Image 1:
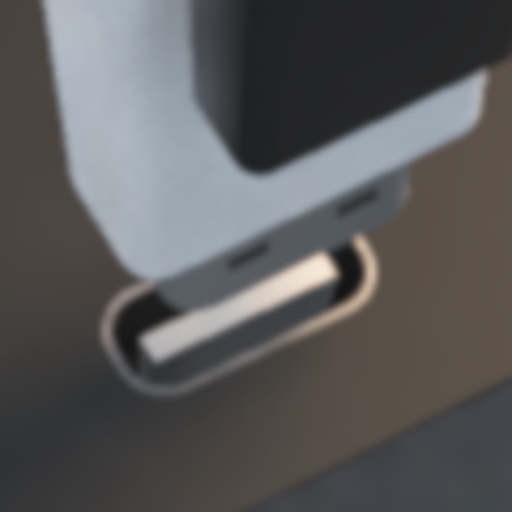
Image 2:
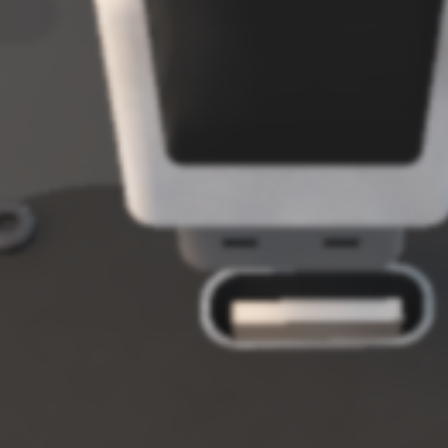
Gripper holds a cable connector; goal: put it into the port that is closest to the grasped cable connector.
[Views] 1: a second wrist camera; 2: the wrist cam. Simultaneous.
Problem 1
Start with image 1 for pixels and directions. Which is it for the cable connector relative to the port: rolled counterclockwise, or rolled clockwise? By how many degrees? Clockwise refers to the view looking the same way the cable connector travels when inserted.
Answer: 0 degrees
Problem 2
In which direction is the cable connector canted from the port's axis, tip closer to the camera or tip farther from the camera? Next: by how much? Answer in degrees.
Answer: closer, 4 degrees
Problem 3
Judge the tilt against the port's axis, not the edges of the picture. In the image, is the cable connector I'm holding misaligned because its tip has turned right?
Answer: Yes
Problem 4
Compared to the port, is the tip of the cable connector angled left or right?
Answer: Right.
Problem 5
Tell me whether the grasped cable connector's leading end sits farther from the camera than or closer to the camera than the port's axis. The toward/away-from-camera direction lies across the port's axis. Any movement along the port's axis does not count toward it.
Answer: farther
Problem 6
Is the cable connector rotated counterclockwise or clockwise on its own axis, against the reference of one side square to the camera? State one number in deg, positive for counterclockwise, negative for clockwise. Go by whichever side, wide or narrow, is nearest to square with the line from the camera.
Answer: 30
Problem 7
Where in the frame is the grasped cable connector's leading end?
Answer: x=276, y=227
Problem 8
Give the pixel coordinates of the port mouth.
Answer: x=240, y=300
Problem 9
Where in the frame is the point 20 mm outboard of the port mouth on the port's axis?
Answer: x=261, y=149
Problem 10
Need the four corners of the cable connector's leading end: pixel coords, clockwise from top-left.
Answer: x=130, y=248, x=370, y=132, x=421, y=207, x=179, y=326
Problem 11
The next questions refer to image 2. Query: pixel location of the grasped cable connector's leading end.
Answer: x=290, y=237
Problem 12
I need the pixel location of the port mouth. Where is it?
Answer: x=317, y=305
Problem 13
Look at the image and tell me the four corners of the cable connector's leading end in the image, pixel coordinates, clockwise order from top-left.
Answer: x=180, y=201, x=400, y=201, x=402, y=273, x=179, y=273
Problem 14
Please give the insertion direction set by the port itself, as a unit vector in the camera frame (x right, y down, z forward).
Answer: [0.03, 0.43, 0.90]
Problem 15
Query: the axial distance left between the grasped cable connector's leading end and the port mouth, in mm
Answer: 8.9 mm
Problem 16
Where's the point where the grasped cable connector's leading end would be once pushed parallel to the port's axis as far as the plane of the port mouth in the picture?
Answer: x=294, y=304
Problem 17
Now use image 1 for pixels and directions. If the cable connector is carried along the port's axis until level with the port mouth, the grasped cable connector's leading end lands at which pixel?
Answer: x=266, y=290
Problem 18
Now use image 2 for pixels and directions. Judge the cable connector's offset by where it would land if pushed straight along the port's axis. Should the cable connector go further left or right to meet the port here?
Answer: right
